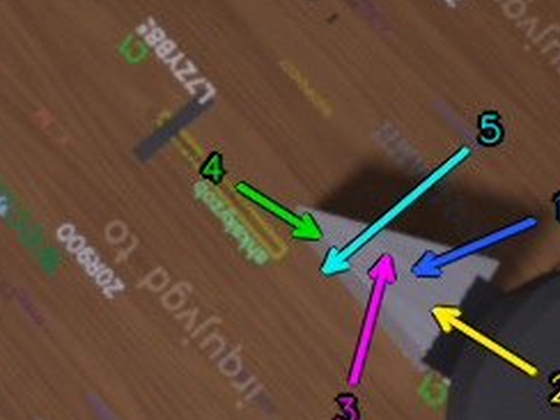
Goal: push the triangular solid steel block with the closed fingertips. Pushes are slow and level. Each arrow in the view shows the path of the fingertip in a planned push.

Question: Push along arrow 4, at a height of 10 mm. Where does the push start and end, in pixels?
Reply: From [240, 186] to [316, 234]

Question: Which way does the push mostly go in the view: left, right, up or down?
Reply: right

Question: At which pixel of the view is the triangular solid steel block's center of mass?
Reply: [403, 284]

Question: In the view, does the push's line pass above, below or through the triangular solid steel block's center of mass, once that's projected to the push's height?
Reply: Through it

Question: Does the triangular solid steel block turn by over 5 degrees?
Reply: No
